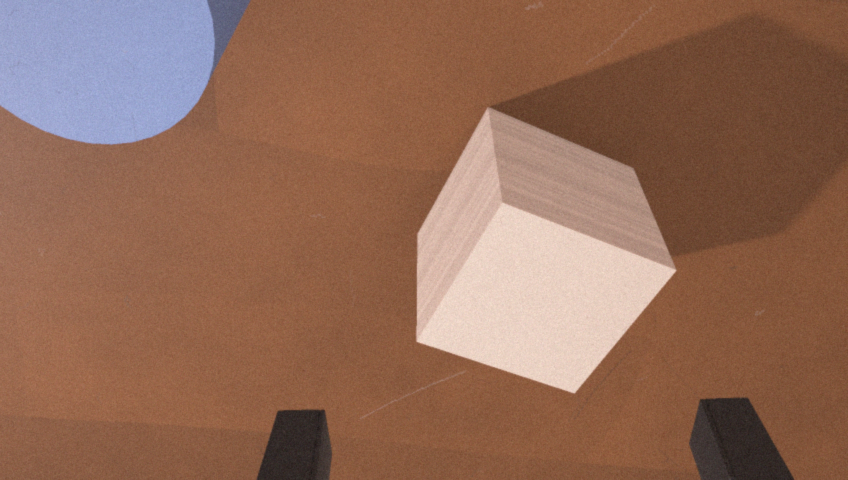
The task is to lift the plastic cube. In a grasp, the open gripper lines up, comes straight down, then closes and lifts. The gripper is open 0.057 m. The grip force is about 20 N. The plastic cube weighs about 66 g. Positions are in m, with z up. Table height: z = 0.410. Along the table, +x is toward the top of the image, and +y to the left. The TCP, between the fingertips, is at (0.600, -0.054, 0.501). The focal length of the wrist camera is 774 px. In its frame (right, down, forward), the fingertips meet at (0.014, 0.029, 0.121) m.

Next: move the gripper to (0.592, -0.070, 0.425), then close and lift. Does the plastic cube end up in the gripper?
Yes
